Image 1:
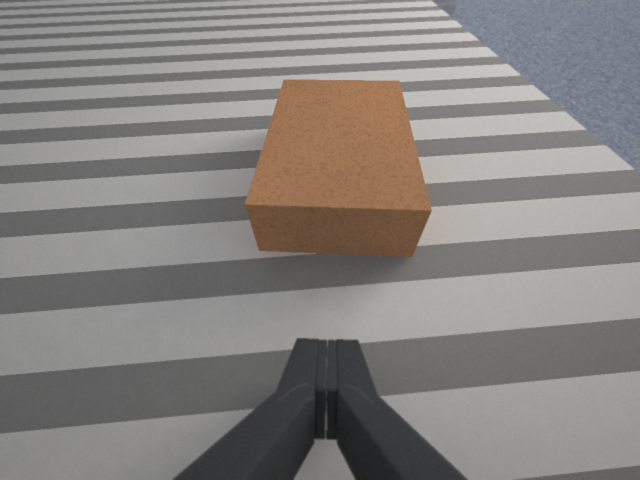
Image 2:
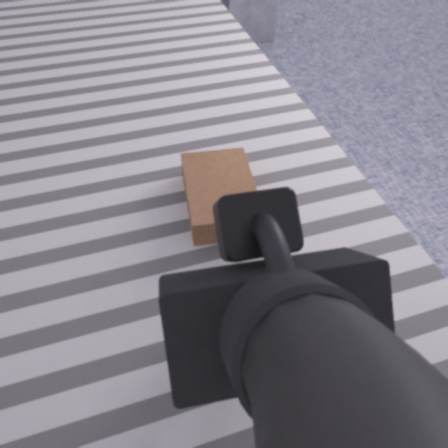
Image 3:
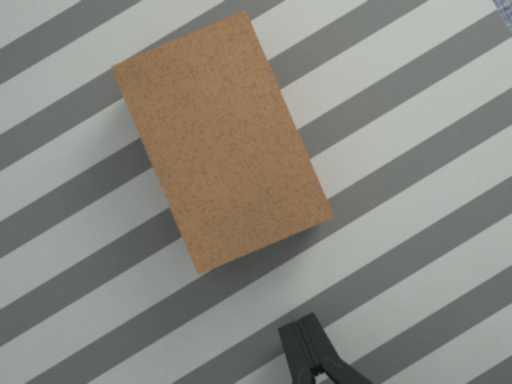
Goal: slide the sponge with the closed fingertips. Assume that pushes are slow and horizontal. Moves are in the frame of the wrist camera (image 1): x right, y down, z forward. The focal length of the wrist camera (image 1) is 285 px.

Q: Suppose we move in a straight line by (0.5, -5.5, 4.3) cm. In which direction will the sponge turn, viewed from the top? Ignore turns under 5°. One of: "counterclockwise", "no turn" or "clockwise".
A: no turn

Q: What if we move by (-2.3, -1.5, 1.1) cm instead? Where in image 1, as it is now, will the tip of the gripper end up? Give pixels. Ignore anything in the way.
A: (260, 303)

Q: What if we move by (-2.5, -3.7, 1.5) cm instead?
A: (256, 239)
